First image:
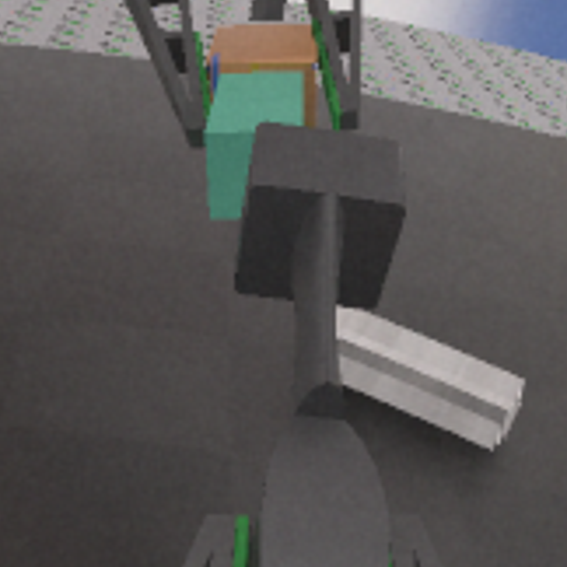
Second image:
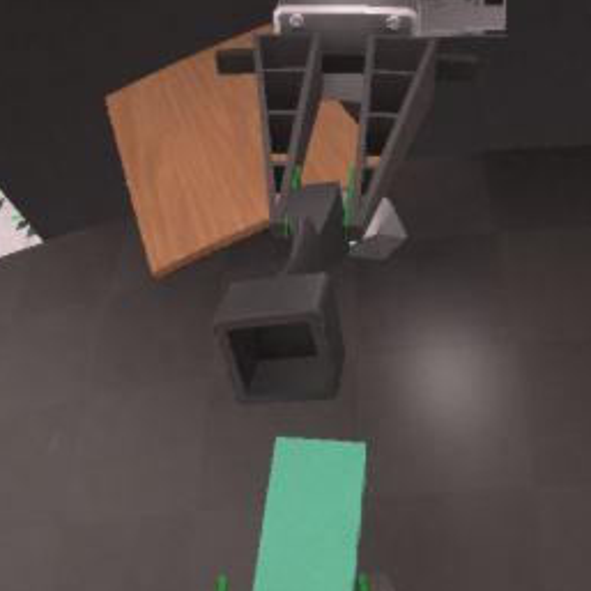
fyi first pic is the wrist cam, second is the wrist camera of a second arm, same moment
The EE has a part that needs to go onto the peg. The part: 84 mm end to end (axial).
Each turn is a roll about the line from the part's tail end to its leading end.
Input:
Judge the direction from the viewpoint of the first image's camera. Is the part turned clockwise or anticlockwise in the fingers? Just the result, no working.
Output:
clockwise
